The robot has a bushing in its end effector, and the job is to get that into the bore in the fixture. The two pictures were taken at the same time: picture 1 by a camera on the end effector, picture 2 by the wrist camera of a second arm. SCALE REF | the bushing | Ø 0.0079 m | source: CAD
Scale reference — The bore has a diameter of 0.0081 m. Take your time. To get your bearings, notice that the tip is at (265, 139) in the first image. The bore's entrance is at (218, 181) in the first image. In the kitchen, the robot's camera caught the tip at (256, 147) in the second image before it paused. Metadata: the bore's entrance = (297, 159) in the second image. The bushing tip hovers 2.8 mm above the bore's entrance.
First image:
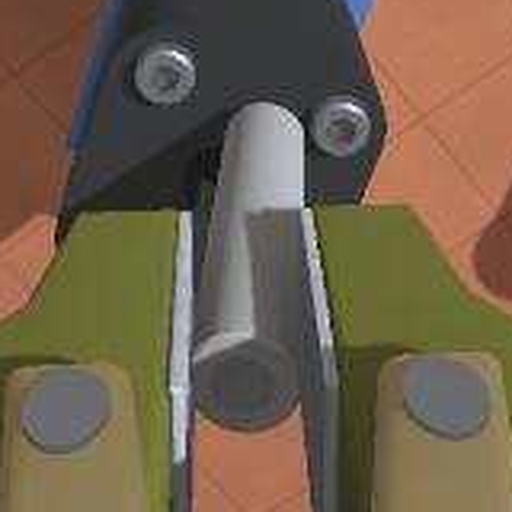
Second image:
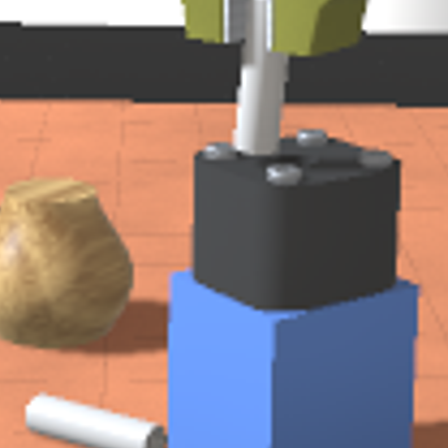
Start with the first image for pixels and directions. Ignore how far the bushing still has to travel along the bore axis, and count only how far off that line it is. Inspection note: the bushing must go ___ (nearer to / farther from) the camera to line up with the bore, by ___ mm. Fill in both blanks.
Farther from, 6.5 mm

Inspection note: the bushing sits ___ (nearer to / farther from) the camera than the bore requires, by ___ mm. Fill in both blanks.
Nearer to, 6.5 mm

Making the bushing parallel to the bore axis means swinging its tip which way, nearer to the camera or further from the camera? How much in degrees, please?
Nearer, 2 degrees

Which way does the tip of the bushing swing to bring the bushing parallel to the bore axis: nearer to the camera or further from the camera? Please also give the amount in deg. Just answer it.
Nearer, 2 degrees

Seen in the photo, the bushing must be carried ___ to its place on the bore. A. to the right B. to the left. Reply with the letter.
B

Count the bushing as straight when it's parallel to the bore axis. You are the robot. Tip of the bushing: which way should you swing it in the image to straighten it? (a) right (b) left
b
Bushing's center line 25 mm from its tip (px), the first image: (246, 341)
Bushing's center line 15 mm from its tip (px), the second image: (264, 68)
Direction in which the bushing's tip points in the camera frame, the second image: [-0.15, 0.93, 0.35]
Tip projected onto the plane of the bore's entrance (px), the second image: (255, 162)
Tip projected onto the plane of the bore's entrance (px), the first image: (263, 123)

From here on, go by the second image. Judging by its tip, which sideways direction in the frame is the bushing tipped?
Left

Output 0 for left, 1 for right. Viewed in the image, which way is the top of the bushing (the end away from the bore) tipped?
1
